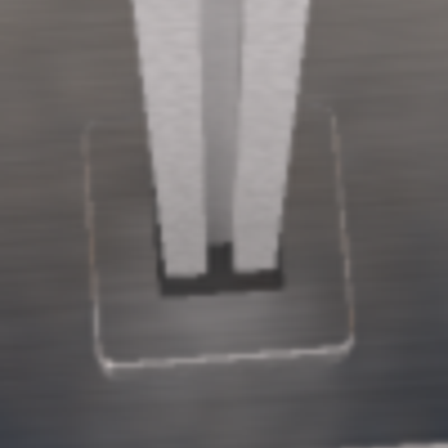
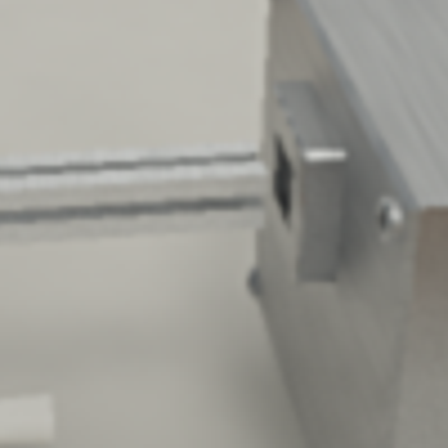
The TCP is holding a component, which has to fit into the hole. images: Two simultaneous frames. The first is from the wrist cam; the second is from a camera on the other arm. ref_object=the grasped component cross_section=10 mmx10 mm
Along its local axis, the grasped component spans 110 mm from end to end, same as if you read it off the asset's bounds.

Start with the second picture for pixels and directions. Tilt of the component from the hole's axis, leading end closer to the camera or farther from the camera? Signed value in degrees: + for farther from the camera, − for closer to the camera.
0
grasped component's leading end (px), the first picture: (216, 220)
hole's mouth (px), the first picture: (217, 233)
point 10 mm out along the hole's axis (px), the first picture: (217, 206)
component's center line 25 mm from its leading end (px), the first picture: (216, 143)
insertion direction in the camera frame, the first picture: [0.01, 0.19, 0.98]
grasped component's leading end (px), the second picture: (258, 183)
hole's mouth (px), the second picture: (282, 180)
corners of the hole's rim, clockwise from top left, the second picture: (276, 130), (292, 168), (288, 232), (273, 192)
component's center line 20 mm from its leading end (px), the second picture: (135, 191)
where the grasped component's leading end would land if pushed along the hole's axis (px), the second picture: (282, 182)
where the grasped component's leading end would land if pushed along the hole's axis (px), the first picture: (216, 230)
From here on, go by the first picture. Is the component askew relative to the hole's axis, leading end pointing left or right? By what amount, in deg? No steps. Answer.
0°
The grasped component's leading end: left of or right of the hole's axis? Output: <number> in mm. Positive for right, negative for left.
-0.1
